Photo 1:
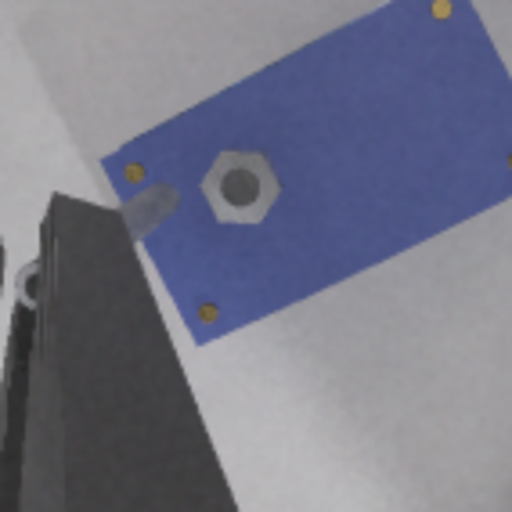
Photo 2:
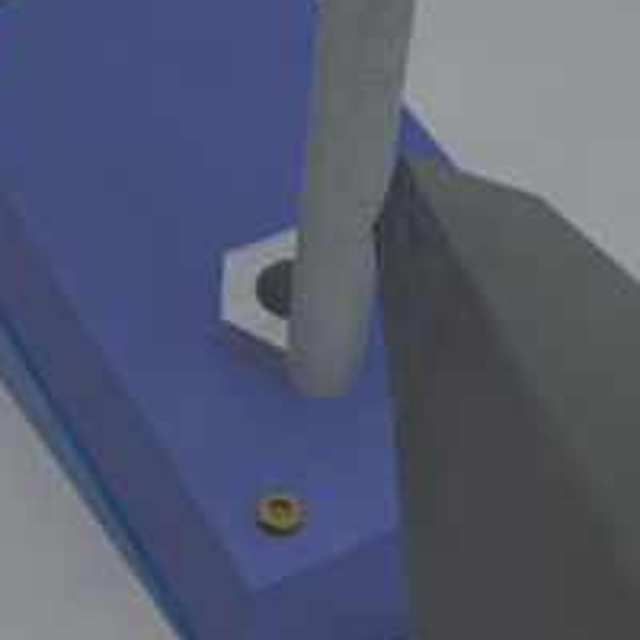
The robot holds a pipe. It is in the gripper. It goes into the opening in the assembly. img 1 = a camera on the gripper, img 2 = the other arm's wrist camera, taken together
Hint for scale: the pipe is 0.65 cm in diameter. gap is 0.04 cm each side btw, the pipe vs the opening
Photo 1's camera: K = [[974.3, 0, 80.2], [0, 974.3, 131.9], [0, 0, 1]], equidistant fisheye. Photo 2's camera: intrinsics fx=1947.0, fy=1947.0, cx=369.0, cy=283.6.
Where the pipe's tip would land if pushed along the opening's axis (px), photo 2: (317, 407)
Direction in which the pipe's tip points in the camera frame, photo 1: [0.32, -0.11, 0.94]
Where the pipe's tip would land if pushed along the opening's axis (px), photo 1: (169, 194)
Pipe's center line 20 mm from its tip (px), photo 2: (343, 202)
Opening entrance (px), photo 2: (295, 289)
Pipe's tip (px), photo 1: (162, 199)
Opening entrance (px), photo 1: (240, 187)
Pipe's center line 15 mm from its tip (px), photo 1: (140, 215)
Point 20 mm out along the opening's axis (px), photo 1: (220, 208)
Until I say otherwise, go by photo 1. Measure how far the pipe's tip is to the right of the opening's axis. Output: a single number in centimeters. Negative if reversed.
-1.33
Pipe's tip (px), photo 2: (322, 366)
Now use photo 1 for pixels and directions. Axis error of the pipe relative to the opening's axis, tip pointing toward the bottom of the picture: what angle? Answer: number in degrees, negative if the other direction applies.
0
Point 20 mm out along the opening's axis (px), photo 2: (312, 131)
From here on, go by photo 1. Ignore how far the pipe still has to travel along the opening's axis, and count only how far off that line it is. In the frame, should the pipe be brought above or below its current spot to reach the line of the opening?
Above
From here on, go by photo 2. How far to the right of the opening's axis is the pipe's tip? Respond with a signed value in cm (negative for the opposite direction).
0.31
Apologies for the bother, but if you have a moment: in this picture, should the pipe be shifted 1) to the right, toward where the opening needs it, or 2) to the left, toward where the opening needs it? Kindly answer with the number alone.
2
